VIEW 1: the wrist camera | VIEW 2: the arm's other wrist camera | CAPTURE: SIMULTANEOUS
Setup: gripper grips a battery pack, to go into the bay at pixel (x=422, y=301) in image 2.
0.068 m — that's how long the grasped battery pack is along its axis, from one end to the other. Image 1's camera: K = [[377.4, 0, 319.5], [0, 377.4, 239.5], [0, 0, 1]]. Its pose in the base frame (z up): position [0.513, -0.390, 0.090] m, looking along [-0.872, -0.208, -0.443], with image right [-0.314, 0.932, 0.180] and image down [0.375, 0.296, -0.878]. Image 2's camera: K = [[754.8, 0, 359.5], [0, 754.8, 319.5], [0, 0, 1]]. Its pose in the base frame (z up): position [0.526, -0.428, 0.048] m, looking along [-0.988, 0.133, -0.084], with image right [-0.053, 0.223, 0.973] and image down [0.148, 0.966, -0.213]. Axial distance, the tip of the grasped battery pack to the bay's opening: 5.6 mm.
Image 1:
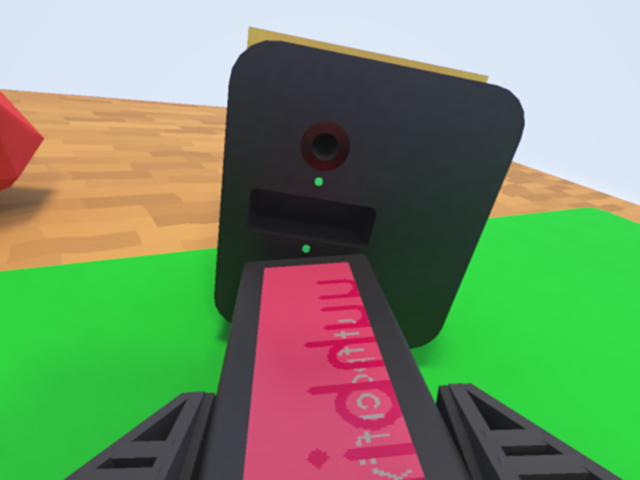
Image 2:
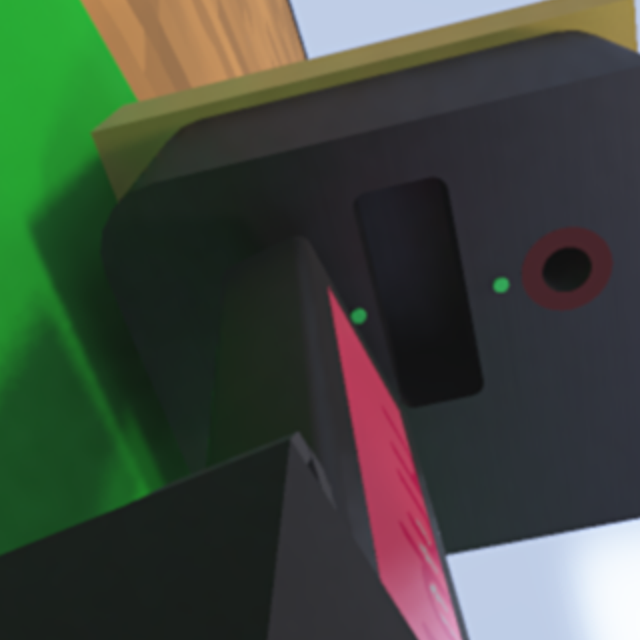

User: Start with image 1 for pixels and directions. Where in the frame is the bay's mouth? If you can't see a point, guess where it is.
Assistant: (311, 219)

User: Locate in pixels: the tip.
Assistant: (306, 276)

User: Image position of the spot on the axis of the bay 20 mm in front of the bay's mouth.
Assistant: (311, 255)

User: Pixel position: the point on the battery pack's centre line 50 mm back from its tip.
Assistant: (324, 430)

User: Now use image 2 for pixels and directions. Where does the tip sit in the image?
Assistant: (320, 351)

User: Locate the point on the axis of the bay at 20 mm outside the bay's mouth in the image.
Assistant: (439, 378)

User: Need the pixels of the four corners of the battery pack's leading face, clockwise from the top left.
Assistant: (223, 272), (300, 234), (404, 418), (337, 449)

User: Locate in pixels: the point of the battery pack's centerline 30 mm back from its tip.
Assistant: (342, 510)

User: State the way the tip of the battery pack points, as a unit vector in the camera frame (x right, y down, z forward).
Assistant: [-0.12, -0.49, 0.86]

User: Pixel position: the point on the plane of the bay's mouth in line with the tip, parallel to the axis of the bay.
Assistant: (321, 331)

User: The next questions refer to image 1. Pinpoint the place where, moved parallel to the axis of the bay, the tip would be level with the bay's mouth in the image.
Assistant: (306, 266)

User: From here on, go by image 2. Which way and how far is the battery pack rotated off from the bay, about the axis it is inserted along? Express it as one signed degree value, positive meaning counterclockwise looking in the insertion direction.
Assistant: +12°

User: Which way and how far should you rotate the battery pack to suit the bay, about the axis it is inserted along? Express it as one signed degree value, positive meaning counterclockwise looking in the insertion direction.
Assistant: -12°

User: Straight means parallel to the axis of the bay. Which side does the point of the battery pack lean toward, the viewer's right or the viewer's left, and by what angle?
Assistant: The viewer's left, 5°

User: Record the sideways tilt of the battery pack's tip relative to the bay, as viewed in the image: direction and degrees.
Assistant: Left, 5°

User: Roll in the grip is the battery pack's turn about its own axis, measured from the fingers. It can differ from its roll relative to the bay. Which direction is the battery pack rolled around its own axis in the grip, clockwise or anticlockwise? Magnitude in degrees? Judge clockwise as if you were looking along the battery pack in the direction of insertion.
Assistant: 0 degrees

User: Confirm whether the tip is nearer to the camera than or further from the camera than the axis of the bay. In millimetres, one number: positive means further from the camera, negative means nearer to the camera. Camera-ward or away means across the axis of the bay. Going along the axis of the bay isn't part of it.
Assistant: +3.3

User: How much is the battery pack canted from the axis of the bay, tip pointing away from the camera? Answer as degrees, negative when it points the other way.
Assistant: -3

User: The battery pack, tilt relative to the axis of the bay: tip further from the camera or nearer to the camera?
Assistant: nearer

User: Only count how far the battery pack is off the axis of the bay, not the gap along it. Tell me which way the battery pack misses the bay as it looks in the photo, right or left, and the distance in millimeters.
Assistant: Left, 14.4 millimeters

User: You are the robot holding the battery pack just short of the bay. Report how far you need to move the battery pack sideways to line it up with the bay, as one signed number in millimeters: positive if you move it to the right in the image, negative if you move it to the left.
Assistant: +14.4 mm

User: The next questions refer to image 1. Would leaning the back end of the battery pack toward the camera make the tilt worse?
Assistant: Yes

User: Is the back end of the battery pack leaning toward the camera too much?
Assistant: Yes

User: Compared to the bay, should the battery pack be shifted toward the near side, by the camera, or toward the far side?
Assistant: Toward the near side, 14.7 mm.
